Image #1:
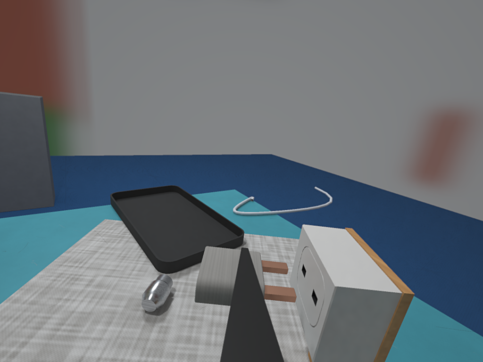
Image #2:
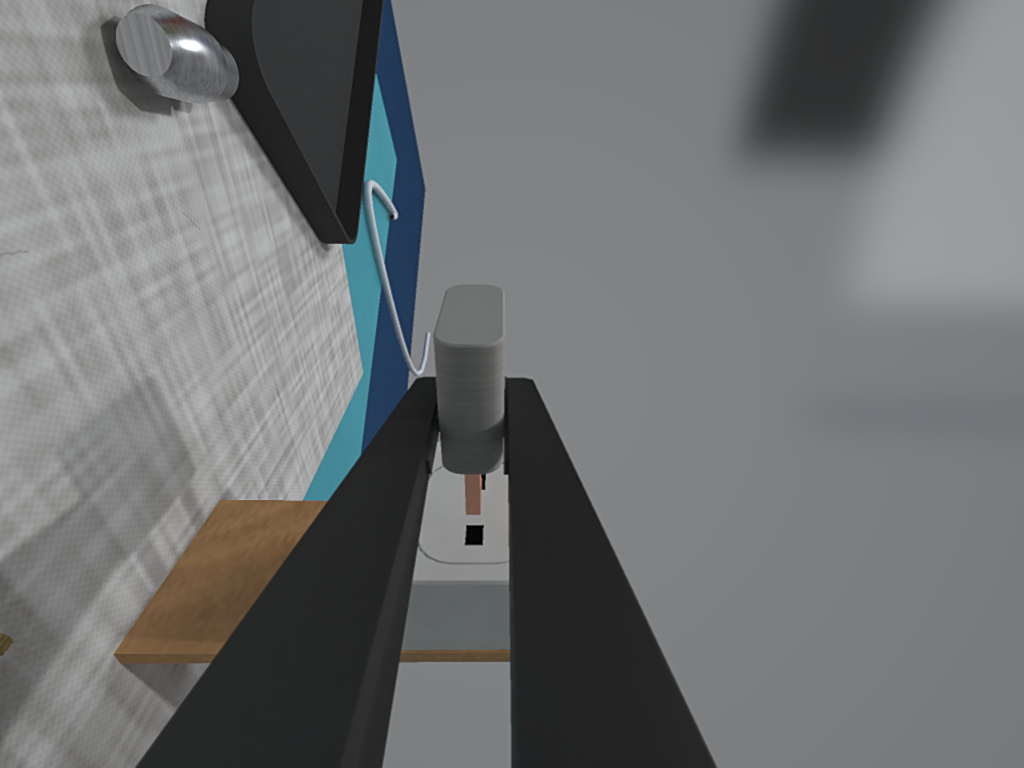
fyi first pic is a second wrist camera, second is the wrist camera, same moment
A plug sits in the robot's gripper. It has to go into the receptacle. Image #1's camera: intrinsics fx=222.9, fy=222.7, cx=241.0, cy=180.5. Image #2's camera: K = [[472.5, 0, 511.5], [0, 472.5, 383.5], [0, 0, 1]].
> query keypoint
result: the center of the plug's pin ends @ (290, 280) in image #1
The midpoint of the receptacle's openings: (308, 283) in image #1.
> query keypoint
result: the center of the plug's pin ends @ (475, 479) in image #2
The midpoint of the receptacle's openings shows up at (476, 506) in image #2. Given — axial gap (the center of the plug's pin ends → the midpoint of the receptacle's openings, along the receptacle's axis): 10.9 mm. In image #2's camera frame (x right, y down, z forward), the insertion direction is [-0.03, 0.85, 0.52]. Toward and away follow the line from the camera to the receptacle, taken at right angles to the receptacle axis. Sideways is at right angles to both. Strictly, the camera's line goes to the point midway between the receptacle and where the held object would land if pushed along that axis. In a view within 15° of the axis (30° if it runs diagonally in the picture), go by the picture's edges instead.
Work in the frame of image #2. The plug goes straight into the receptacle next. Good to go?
Yes. It's lined up and straight, so push it straight in.
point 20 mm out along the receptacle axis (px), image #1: (276, 279)
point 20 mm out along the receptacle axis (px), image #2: (475, 456)
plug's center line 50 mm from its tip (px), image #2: (472, 326)
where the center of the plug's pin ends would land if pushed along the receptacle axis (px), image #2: (476, 506)
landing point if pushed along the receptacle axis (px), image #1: (308, 282)
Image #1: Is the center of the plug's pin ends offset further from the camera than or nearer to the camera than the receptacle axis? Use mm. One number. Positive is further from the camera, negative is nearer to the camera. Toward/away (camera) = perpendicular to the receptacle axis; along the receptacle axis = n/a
0.2
